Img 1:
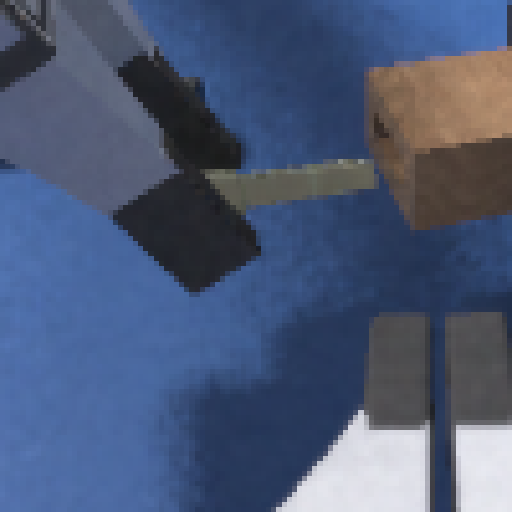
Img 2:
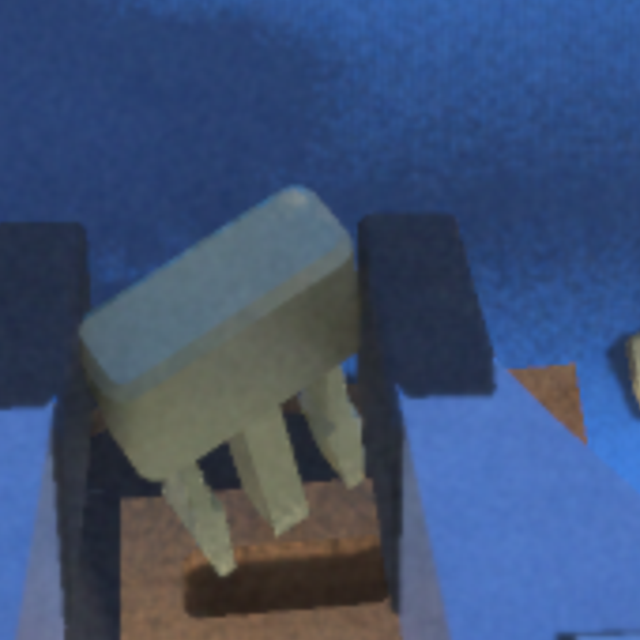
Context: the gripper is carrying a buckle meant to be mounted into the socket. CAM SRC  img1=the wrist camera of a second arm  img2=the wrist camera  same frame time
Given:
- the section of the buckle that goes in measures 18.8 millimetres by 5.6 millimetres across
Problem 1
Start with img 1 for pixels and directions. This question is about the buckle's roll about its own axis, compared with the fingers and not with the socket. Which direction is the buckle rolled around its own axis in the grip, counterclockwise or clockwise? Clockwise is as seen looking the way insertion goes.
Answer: counterclockwise
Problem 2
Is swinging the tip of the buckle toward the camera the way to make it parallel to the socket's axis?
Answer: yes
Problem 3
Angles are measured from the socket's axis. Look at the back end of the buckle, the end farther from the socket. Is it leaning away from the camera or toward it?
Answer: Toward it
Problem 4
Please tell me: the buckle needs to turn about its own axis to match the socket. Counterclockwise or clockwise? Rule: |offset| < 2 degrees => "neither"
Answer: clockwise
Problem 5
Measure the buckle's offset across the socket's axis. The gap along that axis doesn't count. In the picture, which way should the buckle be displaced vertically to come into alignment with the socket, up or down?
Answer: Up
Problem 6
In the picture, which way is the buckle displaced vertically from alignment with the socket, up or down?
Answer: Down
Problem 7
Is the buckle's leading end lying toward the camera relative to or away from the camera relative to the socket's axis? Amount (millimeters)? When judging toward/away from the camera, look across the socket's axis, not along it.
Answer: away, 3 mm
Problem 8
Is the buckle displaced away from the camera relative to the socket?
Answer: Yes
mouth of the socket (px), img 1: x=389, y=149
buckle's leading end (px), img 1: x=363, y=173
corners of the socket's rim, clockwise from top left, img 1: x=374, y=109, x=404, y=161, x=404, y=190, x=375, y=137
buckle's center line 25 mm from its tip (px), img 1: x=246, y=190
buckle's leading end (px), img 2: x=277, y=505
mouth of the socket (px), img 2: x=285, y=576
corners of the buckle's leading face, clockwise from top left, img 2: x=189, y=532, x=332, y=435, x=366, y=478, x=220, y=577
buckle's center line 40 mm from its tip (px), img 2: x=216, y=309
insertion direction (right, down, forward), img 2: [0.12, 0.56, 0.82]
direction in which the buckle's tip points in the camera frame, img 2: [0.13, 0.52, 0.85]
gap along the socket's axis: 6 mm
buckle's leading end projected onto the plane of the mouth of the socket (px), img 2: x=283, y=530
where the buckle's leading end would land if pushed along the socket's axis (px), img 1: x=389, y=168
